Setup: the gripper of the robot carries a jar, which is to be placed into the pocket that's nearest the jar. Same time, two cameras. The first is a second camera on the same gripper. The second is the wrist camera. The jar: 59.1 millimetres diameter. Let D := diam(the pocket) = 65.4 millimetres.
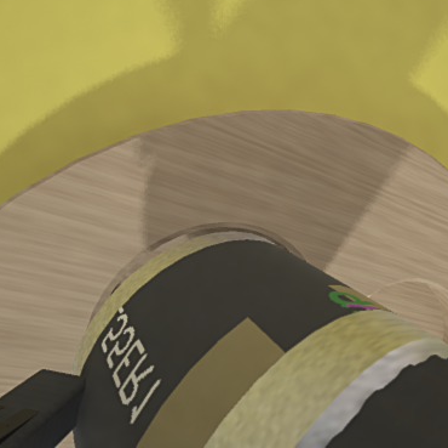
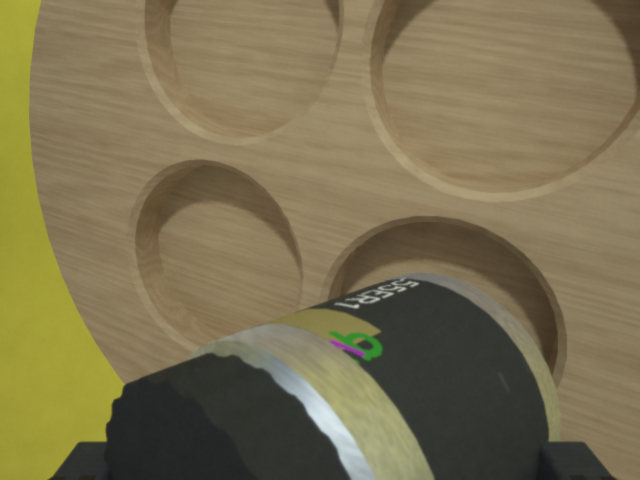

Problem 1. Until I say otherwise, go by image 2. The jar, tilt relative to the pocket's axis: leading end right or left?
right

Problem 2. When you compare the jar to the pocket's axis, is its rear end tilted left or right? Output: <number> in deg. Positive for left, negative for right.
19.9

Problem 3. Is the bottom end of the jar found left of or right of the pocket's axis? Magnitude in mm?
right, 7.0 mm

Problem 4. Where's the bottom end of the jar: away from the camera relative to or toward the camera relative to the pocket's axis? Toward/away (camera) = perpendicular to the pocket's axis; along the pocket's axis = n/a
away

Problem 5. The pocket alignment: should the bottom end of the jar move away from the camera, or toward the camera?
toward

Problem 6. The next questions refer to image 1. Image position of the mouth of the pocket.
(217, 332)

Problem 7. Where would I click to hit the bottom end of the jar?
(205, 337)

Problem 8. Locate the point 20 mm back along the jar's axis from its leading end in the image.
(241, 381)

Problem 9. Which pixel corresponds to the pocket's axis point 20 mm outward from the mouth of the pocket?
(224, 370)

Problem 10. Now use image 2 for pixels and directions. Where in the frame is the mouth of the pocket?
(430, 336)

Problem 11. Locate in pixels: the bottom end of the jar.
(440, 385)

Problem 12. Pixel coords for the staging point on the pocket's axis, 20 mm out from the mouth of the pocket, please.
(415, 369)

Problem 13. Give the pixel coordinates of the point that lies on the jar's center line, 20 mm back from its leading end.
(395, 417)

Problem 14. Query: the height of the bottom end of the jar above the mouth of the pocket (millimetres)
14.9 mm

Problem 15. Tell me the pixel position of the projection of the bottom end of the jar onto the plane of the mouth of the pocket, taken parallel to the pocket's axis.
(449, 359)

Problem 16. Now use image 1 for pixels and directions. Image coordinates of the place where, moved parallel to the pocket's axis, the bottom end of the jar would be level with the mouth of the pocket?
(203, 313)
